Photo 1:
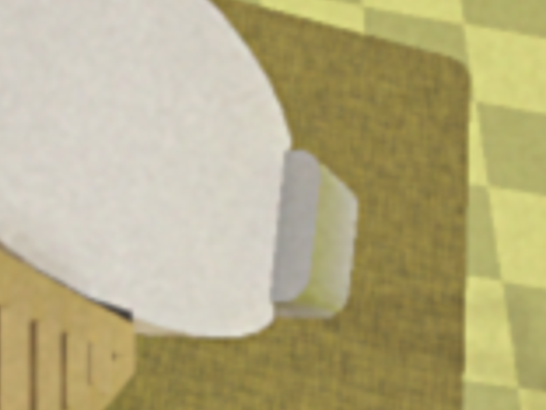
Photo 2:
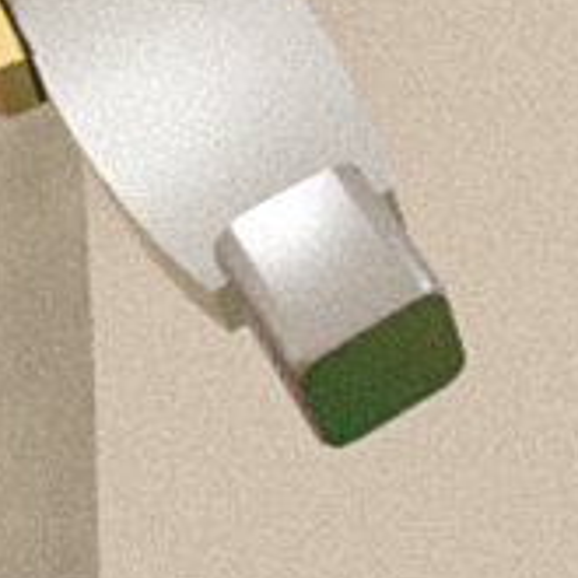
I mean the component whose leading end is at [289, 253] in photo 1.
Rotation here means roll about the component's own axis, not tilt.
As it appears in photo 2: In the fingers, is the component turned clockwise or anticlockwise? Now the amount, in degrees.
7° anticlockwise
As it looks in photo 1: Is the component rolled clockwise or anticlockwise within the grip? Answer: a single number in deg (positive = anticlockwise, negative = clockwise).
-7
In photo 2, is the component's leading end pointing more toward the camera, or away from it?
Toward
